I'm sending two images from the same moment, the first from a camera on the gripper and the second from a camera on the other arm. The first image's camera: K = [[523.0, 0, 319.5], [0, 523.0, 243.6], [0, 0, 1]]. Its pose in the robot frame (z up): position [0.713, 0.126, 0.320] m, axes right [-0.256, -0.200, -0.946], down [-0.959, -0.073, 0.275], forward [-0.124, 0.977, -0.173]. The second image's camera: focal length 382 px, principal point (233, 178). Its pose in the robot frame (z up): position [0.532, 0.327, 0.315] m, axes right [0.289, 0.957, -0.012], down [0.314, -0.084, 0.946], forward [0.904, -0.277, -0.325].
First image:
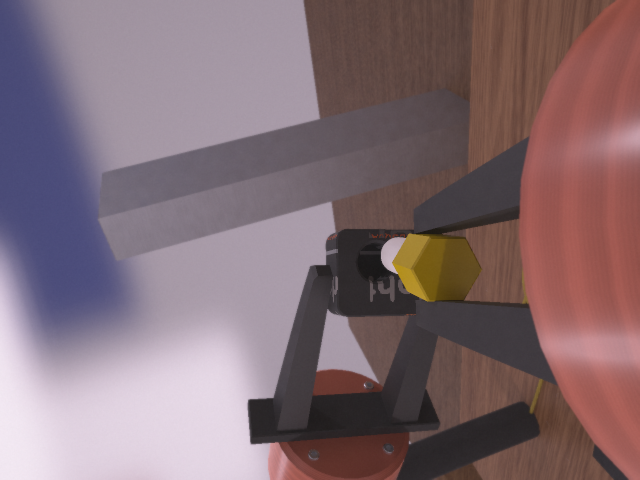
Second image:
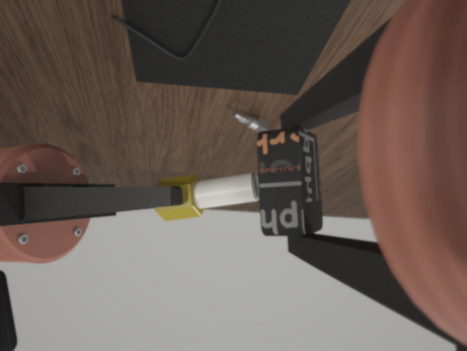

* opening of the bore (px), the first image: (377, 261)
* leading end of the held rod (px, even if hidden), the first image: (397, 254)
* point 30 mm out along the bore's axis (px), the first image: (410, 257)
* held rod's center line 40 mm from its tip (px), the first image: (440, 267)
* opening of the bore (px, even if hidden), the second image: (275, 195)
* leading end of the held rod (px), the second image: (257, 186)
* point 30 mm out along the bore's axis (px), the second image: (210, 199)
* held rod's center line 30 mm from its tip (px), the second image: (191, 196)
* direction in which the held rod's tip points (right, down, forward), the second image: [0.95, -0.15, -0.28]
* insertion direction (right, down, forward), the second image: [0.91, -0.07, -0.42]
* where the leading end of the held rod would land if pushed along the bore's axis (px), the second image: (276, 185)
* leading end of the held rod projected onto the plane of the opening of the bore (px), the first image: (388, 256)
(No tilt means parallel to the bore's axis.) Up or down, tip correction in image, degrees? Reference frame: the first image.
Down 7.3°
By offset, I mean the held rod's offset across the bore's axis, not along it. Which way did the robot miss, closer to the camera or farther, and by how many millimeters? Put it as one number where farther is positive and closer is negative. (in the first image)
+4.5 mm
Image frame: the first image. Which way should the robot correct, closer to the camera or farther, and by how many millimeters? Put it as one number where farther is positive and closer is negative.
-4.5 mm
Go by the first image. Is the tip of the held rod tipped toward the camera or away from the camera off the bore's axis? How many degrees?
away, 6.1 degrees
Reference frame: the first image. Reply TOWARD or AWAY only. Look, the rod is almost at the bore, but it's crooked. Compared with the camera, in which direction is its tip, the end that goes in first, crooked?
AWAY
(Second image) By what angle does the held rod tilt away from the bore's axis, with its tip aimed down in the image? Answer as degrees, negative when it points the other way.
-4.9
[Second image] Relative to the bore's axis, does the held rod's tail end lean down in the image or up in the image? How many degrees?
down, 4.9 degrees
